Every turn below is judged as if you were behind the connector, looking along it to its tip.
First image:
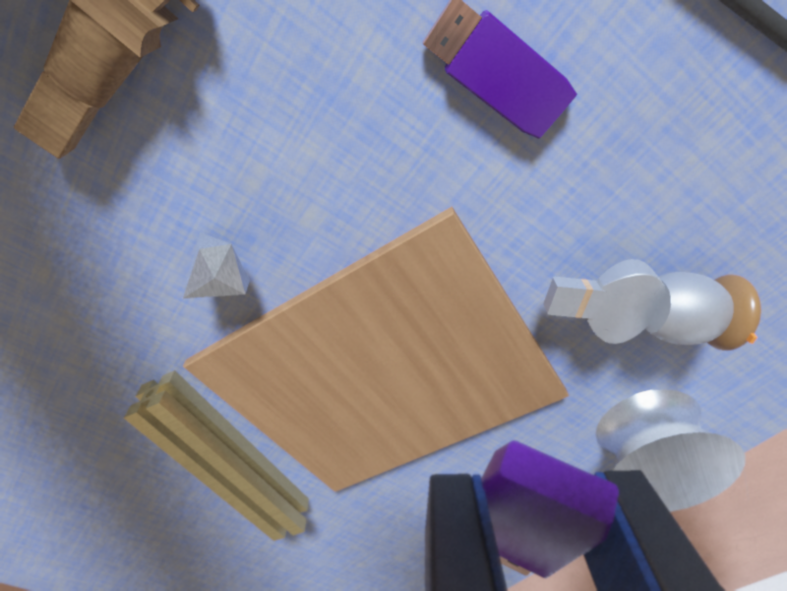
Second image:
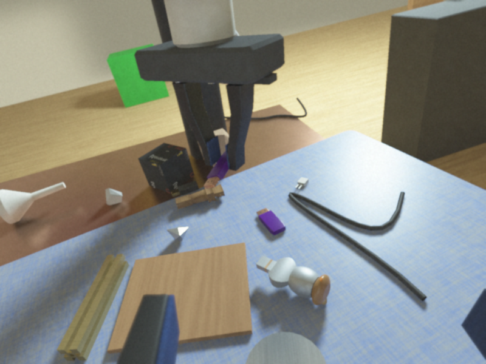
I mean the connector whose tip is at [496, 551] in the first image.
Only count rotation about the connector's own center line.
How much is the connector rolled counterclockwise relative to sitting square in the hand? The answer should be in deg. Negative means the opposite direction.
-27
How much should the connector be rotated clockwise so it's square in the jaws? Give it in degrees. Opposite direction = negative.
-27
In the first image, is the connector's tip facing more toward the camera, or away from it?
Away
